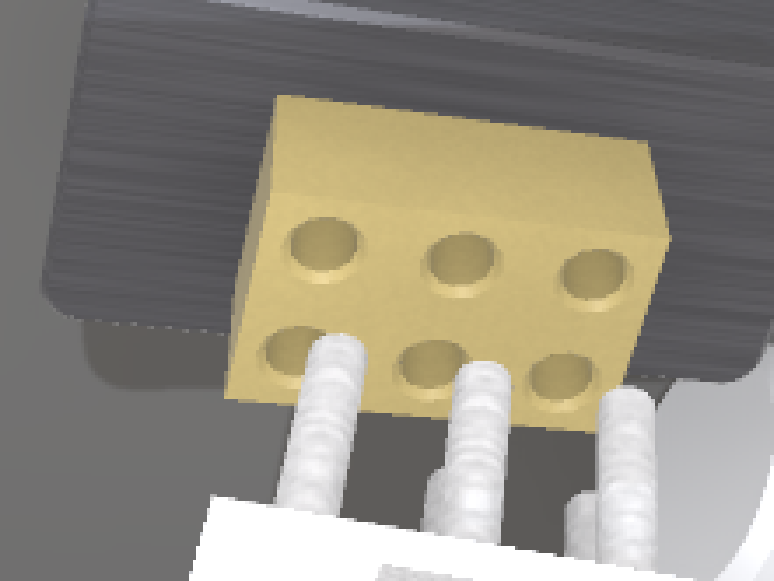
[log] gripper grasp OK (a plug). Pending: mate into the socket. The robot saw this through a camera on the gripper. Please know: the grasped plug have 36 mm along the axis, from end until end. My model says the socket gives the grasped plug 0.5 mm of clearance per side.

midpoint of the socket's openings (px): (446, 318)
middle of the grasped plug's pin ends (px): (469, 434)
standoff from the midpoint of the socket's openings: 10.8 mm
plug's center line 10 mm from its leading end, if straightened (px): (477, 535)
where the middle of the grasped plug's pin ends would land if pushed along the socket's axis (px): (462, 340)
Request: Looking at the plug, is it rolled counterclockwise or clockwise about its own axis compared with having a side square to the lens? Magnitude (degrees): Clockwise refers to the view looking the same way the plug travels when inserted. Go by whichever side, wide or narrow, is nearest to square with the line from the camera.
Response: clockwise, 7 deg
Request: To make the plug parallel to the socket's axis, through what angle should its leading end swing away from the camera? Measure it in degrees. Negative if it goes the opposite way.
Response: -1
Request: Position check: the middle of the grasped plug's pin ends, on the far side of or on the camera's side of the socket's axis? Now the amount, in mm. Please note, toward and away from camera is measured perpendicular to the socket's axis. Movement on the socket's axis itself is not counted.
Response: far side, 2.7 mm
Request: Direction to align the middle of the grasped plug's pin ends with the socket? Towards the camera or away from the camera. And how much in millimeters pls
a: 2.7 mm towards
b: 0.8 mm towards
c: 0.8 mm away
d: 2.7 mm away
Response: a
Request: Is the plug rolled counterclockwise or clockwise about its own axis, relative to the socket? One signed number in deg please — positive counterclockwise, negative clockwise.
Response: +2
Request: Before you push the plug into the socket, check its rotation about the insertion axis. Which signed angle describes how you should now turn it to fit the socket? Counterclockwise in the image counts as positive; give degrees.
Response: -2°
